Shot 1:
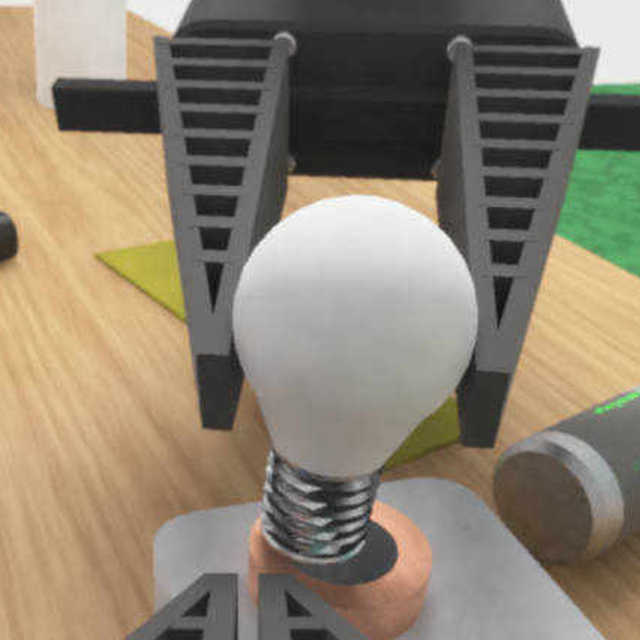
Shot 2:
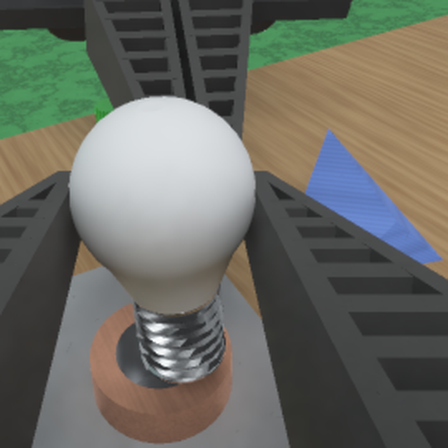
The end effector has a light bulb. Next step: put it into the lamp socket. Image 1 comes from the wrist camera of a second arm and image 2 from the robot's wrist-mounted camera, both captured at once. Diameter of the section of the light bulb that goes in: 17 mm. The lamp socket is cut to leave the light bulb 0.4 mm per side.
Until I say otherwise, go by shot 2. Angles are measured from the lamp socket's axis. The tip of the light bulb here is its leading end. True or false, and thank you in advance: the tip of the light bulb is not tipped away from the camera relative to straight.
True

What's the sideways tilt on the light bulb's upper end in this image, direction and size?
Left, 4°

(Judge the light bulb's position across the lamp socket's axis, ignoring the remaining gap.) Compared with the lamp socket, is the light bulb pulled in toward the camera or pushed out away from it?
Pulled in

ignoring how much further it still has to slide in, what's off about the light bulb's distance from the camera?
it's too close

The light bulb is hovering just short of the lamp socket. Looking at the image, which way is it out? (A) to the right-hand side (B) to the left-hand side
A

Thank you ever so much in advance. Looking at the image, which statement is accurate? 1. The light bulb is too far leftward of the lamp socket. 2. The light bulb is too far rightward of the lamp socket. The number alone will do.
2

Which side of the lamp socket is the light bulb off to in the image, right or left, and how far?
Right, 4.5 mm
